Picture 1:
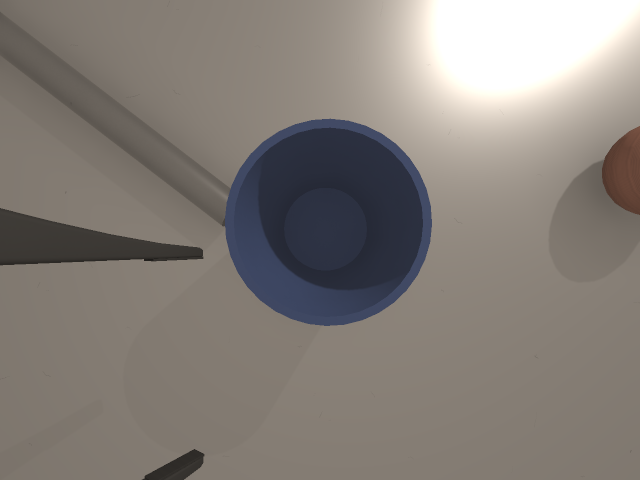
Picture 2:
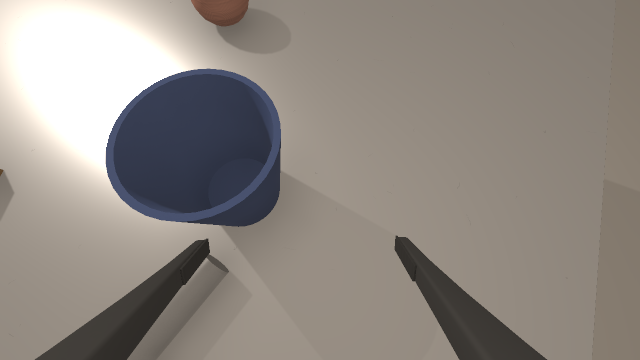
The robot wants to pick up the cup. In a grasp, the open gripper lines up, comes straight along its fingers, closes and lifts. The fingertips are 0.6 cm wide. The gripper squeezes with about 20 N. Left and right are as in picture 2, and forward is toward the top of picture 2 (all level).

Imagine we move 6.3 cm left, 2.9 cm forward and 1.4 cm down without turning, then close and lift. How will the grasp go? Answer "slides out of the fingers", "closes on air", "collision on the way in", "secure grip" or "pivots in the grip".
collision on the way in

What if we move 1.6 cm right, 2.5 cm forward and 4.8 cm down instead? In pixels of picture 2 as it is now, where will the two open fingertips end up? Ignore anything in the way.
(272, 211) and (394, 209)

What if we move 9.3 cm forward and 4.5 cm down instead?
(255, 113) and (363, 112)

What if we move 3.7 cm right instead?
(303, 245) and (487, 242)

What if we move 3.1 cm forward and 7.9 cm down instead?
(259, 213) and (360, 212)
